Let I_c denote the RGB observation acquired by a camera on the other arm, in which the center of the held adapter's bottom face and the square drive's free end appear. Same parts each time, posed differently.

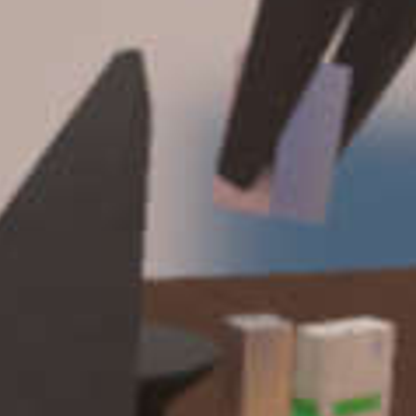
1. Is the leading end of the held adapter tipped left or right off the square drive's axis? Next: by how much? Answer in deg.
left, 8°

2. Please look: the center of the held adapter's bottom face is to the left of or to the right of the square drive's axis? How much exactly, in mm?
right, 1.0 mm
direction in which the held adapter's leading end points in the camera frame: [-0.17, 0.98, -0.03]

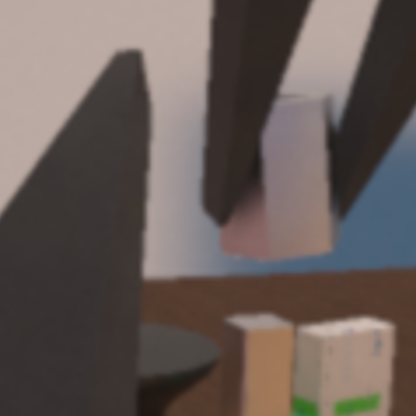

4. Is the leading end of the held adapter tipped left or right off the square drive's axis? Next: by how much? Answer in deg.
right, 6°

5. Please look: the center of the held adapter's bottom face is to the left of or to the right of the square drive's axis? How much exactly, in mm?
right, 4.6 mm
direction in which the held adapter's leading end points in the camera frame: [0.07, 0.99, 0.10]

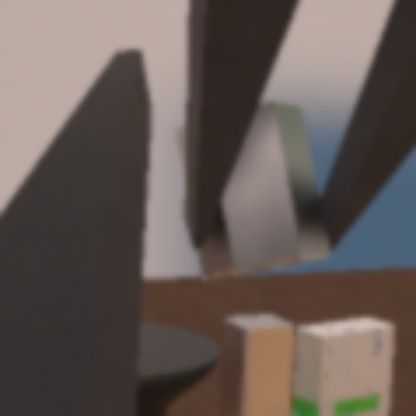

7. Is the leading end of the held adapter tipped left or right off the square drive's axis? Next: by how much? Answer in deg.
right, 13°

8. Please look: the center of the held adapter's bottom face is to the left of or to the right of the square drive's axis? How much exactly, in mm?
right, 1.2 mm
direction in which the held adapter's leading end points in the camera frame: [0.18, 0.96, -0.19]
